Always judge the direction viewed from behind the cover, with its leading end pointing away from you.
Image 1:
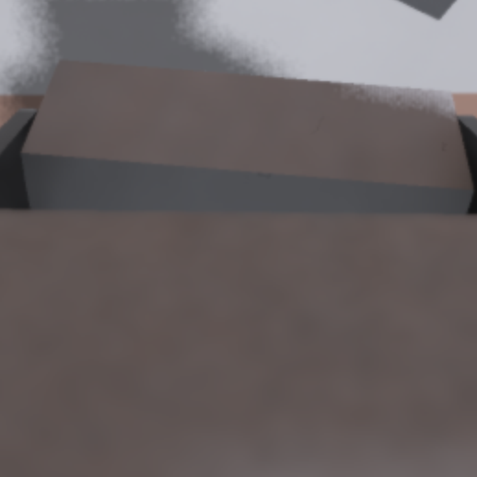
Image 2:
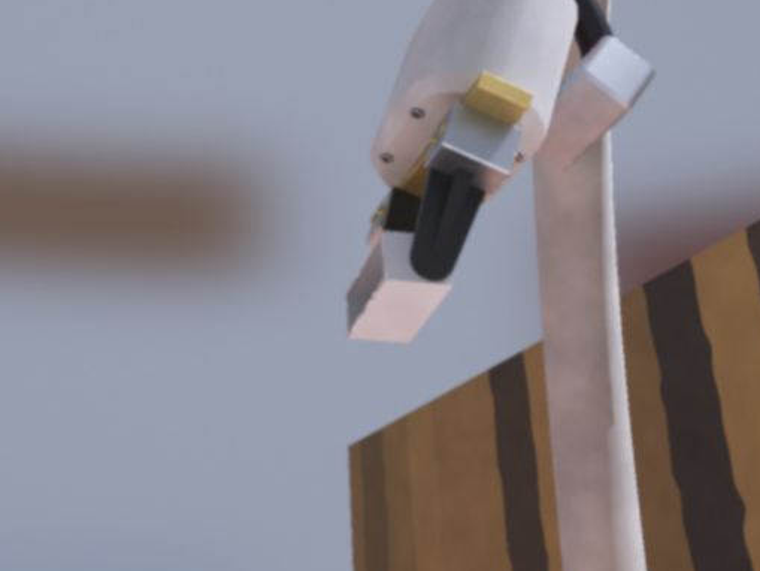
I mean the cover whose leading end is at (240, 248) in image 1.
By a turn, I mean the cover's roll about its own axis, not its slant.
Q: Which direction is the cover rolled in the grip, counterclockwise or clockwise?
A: Clockwise
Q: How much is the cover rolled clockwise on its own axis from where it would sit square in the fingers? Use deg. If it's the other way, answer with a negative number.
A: 4
